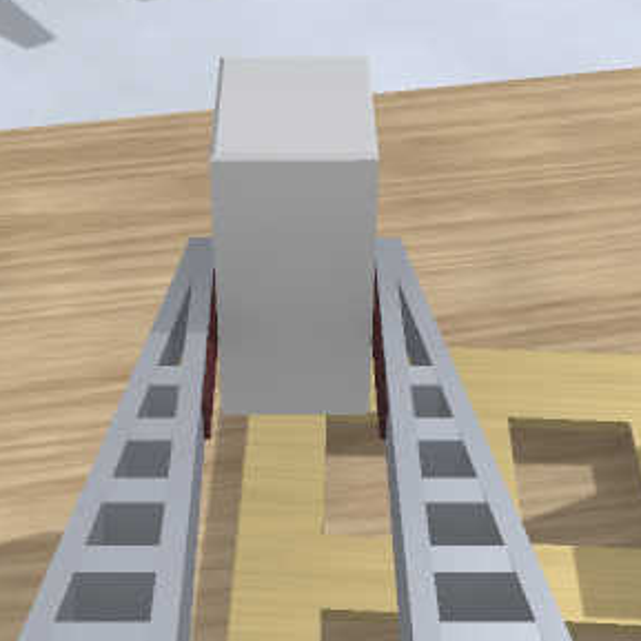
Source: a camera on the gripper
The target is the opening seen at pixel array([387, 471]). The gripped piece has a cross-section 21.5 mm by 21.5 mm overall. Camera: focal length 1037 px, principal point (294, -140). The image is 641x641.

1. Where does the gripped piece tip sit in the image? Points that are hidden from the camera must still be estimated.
(295, 354)
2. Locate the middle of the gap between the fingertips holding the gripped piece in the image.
(294, 253)
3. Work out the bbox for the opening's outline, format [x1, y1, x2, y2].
[322, 410, 456, 540]
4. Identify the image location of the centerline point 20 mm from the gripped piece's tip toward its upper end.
(294, 260)
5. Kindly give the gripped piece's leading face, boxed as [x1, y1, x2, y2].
[227, 302, 363, 413]
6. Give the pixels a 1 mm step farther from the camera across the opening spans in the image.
5.6
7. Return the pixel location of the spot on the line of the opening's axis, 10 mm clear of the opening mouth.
(389, 436)
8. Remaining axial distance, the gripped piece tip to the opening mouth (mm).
37.3 mm
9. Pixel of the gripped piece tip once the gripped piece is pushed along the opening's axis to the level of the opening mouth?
(299, 495)
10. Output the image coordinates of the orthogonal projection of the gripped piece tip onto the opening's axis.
(393, 330)
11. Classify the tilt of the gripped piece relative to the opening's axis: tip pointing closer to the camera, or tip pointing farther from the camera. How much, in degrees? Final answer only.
3 degrees closer
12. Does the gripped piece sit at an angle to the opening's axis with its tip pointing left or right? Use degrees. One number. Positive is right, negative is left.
-1
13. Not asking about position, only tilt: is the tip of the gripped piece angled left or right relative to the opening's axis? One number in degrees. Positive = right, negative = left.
-1
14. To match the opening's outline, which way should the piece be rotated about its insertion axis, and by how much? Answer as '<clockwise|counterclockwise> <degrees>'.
clockwise 3
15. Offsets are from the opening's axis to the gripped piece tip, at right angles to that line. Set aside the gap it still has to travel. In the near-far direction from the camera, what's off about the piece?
It's too near the camera.
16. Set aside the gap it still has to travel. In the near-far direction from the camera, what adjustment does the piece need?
Move it farther from the camera.
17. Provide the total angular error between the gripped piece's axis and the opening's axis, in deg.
3
